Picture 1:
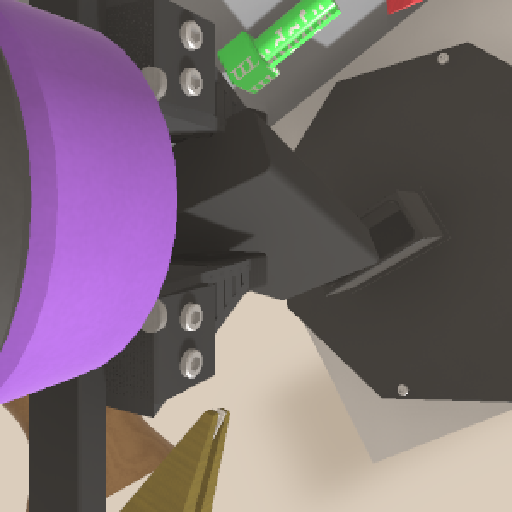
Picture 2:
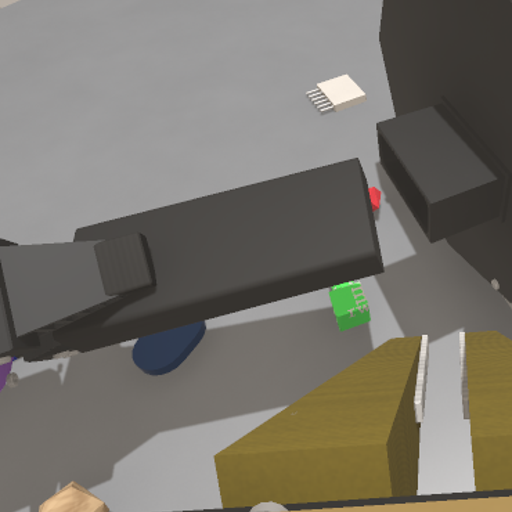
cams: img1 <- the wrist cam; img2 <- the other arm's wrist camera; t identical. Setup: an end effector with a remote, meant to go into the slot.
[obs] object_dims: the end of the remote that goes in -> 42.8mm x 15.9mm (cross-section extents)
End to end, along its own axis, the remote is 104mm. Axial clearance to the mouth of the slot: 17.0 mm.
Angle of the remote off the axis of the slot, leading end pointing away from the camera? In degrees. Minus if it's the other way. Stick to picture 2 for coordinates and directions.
-16
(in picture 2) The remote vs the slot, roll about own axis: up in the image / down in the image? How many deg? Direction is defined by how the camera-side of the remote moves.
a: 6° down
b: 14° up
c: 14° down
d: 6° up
a
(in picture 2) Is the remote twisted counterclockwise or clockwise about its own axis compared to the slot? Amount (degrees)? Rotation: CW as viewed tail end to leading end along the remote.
6° clockwise
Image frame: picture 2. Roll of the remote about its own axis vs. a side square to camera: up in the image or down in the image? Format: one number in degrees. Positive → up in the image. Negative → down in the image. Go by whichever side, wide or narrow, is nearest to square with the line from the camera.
35
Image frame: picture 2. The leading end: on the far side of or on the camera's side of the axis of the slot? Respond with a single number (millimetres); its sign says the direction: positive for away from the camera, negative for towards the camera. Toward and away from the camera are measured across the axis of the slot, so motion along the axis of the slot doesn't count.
-8
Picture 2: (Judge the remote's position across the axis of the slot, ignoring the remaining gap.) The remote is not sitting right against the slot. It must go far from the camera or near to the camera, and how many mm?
Far from the camera, by 8 mm.
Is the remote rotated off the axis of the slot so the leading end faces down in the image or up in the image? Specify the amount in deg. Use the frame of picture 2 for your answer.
5° down
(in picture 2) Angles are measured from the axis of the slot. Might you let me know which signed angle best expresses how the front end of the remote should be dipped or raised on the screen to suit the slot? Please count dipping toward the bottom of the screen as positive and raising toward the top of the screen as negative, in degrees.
-5°
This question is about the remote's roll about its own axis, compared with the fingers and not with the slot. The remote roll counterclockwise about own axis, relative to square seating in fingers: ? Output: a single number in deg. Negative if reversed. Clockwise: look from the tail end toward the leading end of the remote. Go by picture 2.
25
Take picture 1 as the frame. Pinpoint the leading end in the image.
(322, 263)
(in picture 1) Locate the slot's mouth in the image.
(359, 245)
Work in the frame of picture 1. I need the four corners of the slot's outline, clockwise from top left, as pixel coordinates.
(308, 252), (393, 198), (415, 236), (327, 288)
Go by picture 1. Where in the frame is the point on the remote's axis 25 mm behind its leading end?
(300, 250)
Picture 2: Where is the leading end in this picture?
(370, 212)
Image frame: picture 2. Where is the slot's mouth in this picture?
(402, 181)
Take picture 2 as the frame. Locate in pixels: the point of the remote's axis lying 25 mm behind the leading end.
(302, 230)
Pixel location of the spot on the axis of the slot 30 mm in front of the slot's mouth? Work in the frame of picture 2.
(327, 207)
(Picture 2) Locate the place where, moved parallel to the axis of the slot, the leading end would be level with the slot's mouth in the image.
(413, 197)
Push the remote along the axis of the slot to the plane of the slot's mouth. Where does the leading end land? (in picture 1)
(340, 259)
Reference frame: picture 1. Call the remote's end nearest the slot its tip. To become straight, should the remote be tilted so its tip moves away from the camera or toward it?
It should be tilted so its tip moves toward the camera.
